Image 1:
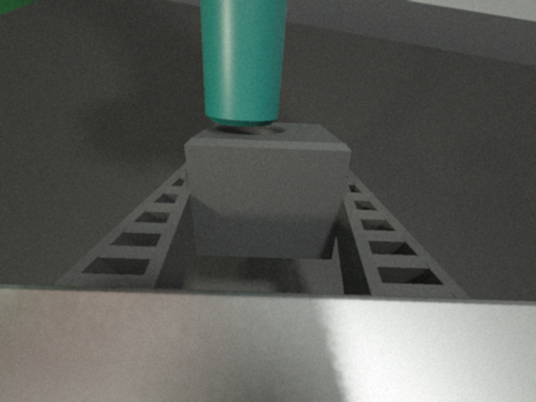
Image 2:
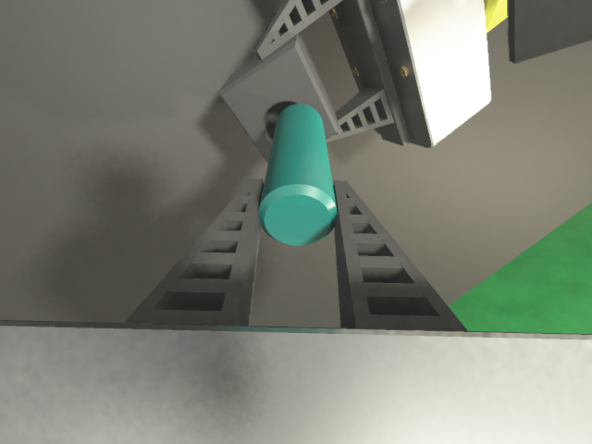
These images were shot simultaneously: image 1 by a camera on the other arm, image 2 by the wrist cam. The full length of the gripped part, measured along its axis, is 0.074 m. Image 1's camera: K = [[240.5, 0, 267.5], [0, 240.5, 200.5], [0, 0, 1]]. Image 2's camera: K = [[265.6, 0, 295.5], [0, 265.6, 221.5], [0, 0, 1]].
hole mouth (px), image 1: x=250, y=128
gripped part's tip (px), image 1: x=242, y=121
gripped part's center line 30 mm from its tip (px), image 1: x=244, y=9
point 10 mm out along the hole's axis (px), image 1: x=251, y=98
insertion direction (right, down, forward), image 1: [-0.03, 0.90, 0.42]
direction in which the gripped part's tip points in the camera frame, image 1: [-0.07, 0.90, 0.44]
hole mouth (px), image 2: x=286, y=126
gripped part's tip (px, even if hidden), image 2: x=299, y=127
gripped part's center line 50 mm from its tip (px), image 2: x=298, y=179
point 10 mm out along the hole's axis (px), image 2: x=285, y=134
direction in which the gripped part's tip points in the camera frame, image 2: [0.02, -0.65, 0.76]
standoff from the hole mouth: 0.003 m
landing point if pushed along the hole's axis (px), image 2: x=299, y=124
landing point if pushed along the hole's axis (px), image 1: x=242, y=131

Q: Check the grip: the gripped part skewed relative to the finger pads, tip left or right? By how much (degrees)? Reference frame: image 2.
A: 0.0°

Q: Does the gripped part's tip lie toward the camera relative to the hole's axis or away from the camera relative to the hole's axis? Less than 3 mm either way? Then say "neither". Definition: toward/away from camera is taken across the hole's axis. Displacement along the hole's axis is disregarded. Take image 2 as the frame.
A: neither

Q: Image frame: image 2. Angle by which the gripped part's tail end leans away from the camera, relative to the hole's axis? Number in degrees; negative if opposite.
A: -2.1

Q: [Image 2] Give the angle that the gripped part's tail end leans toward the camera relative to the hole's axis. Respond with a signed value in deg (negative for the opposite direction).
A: 2.1
